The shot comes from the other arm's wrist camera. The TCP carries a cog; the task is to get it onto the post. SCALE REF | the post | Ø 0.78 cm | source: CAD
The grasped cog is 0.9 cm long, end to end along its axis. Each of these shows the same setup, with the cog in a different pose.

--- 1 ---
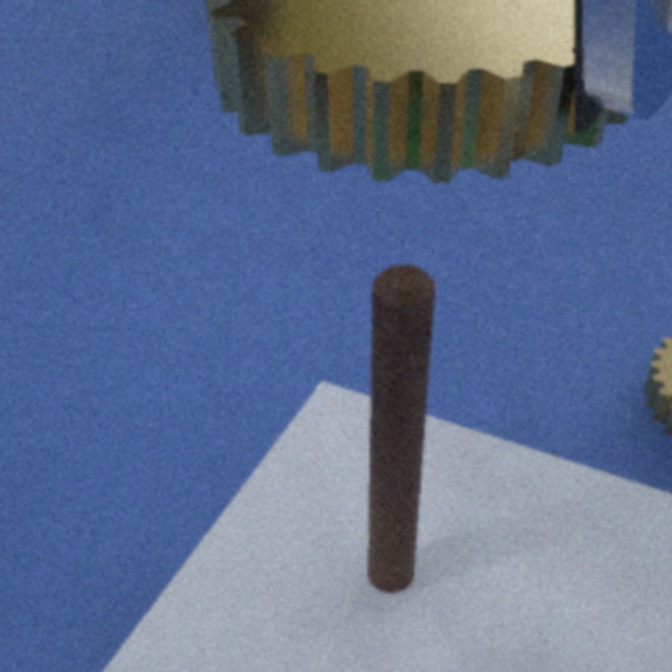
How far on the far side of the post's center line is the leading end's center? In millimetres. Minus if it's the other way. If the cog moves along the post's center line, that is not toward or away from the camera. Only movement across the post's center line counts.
2
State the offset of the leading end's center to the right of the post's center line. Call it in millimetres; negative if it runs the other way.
1
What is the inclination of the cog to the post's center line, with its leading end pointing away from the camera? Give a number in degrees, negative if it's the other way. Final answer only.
0
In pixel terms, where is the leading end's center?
(424, 71)

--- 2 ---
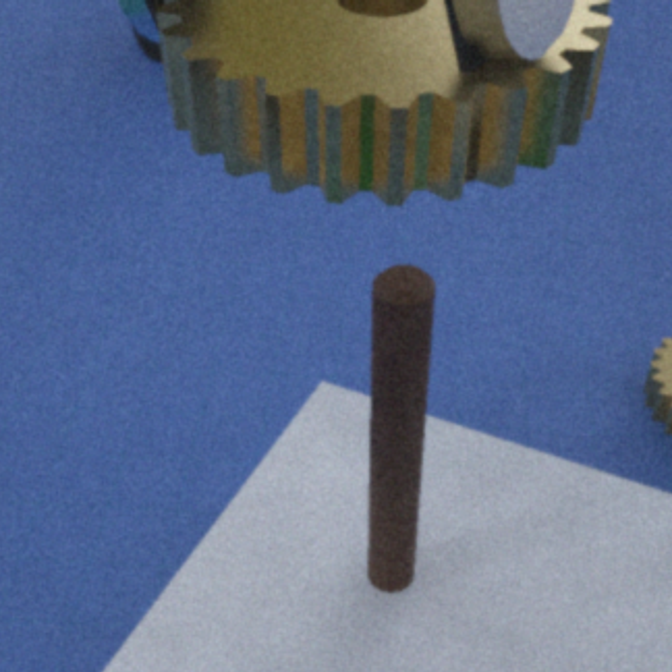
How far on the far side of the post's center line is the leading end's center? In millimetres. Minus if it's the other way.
1
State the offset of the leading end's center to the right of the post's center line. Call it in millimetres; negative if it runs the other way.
-3
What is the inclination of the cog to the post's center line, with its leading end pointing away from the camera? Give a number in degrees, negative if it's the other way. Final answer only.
0
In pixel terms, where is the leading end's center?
(379, 89)
